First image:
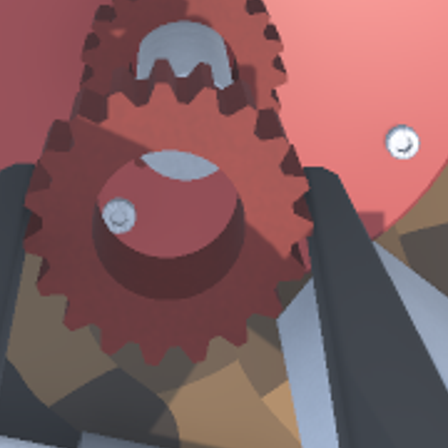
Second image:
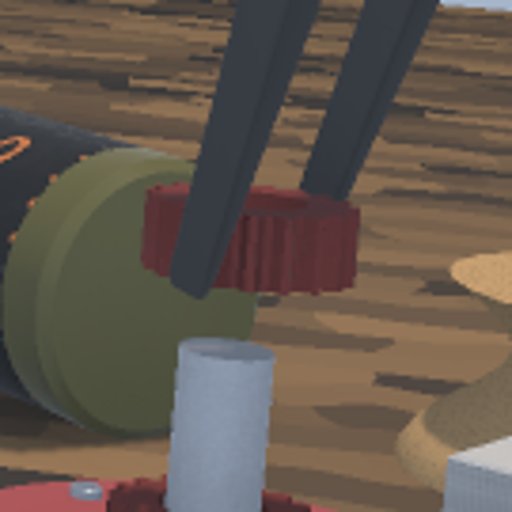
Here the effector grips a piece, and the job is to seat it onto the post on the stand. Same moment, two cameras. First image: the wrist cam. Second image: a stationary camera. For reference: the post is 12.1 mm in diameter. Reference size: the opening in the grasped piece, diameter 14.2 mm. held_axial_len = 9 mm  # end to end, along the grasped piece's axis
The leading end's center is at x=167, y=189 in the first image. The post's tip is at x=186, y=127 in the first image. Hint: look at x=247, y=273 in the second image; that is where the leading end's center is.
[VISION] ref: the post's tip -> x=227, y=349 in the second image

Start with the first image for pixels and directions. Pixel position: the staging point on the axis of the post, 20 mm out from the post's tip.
x=190, y=199
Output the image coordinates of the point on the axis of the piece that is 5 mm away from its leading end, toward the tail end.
x=168, y=208
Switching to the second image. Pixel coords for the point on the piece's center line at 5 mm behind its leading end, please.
x=250, y=233
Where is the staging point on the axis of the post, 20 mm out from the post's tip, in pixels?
x=241, y=193
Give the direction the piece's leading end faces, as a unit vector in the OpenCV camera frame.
[-0.07, 1.00, 0.03]
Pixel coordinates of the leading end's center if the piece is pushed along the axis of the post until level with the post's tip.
x=239, y=356
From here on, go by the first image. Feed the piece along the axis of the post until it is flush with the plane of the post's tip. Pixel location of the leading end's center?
x=167, y=152
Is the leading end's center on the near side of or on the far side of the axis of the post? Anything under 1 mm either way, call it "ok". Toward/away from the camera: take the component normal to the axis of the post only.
far side
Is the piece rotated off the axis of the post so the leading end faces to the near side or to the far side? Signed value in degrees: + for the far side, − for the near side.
1
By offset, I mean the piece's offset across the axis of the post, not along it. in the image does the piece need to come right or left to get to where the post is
right
